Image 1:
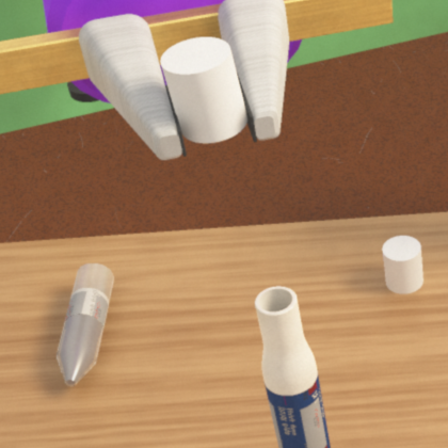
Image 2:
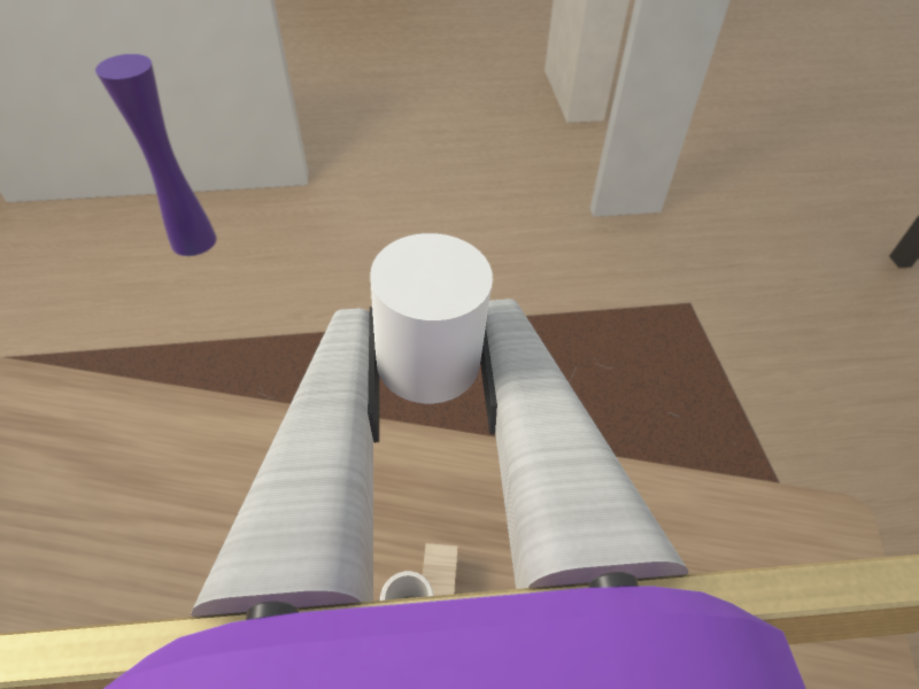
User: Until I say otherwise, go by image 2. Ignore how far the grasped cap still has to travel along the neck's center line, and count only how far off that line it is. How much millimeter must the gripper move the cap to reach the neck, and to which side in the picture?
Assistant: 8.6 mm to the left
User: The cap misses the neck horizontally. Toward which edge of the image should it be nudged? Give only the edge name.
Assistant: left
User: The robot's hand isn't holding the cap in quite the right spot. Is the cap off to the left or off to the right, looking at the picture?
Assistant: It's off to the right.
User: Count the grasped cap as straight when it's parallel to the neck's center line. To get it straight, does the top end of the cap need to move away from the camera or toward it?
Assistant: Away
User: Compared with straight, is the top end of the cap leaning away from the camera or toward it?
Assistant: Toward
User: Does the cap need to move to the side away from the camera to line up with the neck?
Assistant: No
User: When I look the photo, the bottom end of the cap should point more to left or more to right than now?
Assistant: right
